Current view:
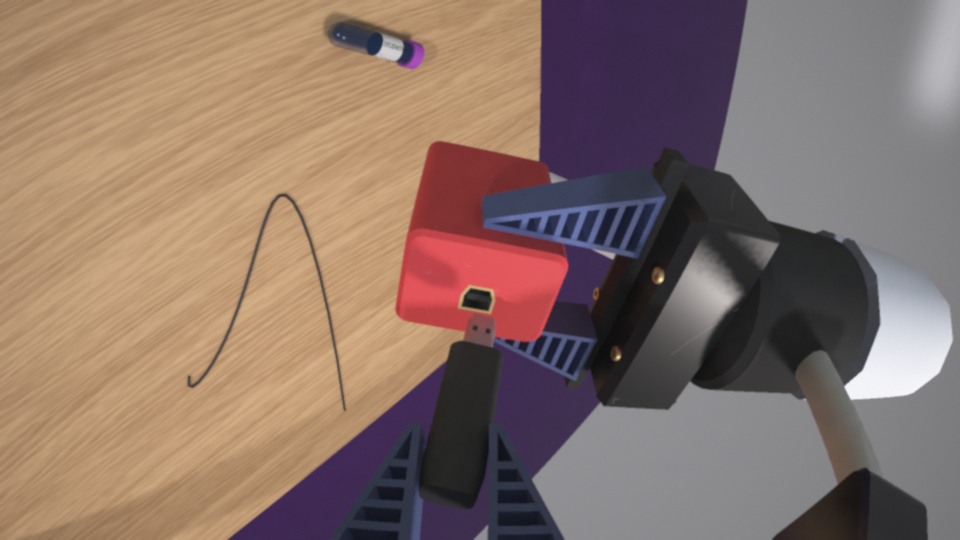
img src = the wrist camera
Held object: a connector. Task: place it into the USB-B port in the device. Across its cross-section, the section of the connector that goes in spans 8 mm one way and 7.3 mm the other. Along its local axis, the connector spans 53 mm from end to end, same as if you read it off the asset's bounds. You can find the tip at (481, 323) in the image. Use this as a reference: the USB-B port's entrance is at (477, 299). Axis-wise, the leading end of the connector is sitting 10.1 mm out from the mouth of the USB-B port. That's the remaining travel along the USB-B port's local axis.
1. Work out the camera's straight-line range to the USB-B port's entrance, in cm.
15.3 cm
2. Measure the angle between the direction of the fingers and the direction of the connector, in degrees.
7°
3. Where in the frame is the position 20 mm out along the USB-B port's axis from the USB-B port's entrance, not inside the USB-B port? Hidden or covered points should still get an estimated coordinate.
(476, 348)
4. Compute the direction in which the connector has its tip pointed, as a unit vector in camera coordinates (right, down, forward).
[0.14, -0.62, 0.77]
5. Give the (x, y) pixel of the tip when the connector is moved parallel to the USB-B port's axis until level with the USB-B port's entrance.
(482, 300)
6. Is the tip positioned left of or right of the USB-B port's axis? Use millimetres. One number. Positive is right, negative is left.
1.4
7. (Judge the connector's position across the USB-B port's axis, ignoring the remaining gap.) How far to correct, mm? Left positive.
1.4 mm
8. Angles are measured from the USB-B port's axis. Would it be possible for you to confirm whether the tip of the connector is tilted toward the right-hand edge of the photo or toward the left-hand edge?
It is tilted toward the right-hand edge.
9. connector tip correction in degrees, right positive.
-7
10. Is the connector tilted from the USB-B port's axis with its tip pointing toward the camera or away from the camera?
Toward
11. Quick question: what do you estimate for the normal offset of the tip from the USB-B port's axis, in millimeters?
1.4 mm
